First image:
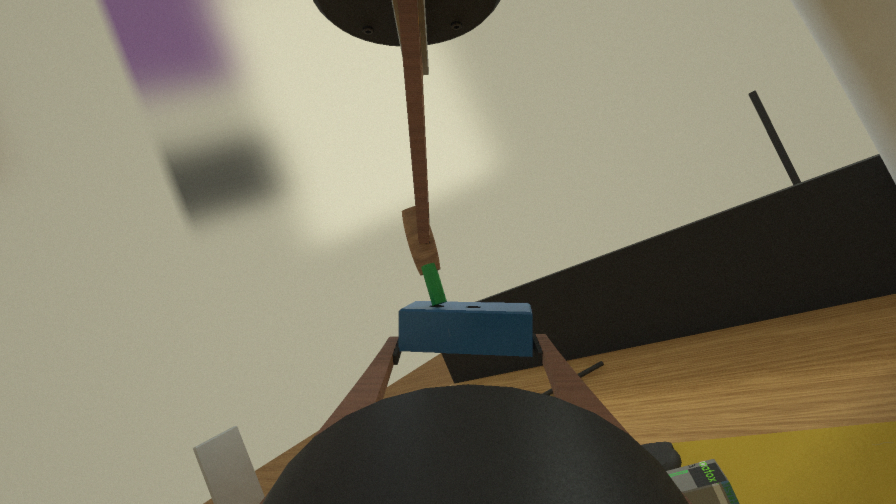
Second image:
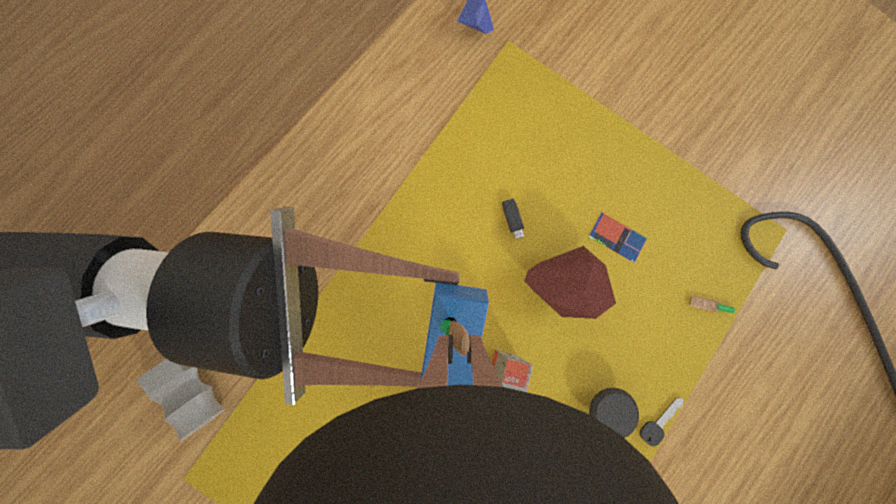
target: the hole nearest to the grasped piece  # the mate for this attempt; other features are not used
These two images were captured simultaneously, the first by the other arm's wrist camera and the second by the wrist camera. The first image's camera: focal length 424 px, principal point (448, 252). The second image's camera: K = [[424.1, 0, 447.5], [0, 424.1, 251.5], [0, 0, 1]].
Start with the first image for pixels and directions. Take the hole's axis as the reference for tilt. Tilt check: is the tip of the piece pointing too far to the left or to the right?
right

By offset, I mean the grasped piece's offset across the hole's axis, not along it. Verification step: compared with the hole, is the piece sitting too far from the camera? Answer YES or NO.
NO

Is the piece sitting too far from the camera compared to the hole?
No

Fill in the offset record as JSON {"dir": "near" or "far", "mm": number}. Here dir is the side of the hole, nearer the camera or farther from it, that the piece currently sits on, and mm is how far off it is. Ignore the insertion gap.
{"dir": "near", "mm": 2}

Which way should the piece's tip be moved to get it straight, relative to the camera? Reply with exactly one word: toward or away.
away

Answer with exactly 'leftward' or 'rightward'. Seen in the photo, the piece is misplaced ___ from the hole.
rightward

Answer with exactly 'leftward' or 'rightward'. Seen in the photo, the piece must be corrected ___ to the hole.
leftward
